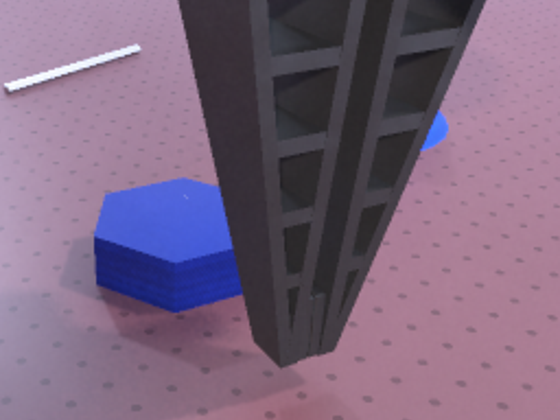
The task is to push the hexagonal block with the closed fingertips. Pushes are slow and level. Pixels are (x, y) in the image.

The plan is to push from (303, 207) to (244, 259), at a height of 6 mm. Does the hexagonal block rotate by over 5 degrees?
Yes
